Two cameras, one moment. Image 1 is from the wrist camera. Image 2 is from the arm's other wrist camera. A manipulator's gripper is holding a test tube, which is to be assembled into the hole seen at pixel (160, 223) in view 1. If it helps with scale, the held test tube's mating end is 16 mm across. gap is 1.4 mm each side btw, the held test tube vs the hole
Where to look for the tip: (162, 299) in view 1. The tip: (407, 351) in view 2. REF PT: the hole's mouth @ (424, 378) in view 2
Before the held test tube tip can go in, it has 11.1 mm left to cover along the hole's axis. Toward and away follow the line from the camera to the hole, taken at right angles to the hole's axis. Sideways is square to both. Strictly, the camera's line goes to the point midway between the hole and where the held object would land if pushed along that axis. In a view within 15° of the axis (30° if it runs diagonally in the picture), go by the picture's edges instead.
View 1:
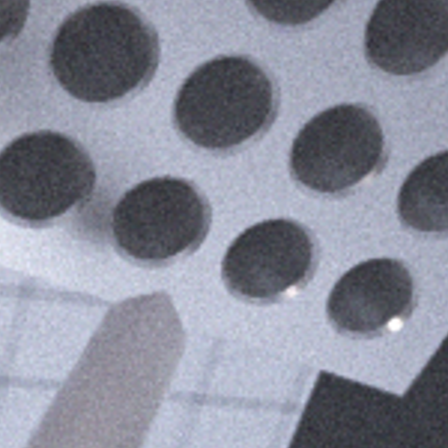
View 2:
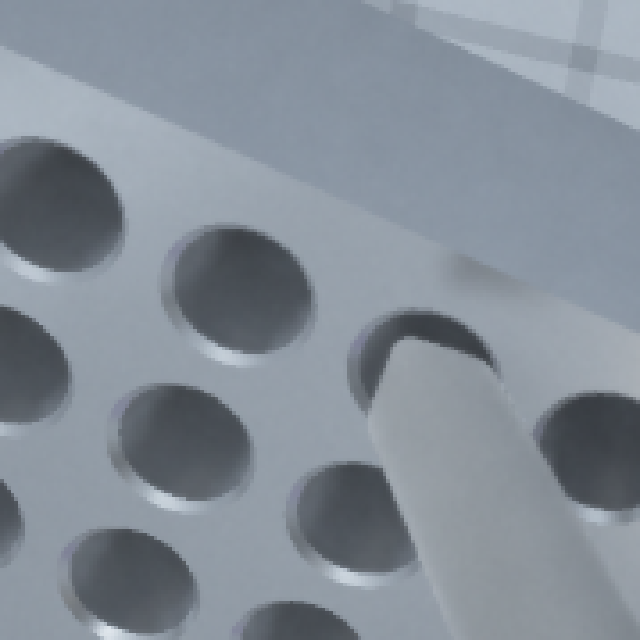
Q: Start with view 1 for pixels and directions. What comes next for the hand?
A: Swing the test tube's back end 25.2° right and 17.9° farther from the camera, pivoting on its tip. Move the test tube 6.6 mm right and 8.4 mm closer to the camera. Then push it straight in.
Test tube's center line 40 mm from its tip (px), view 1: (100, 418)
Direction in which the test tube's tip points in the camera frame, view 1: [0.41, -0.37, 0.83]
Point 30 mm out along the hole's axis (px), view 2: (349, 510)
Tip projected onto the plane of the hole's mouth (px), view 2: (433, 310)
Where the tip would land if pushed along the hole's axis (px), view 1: (147, 268)
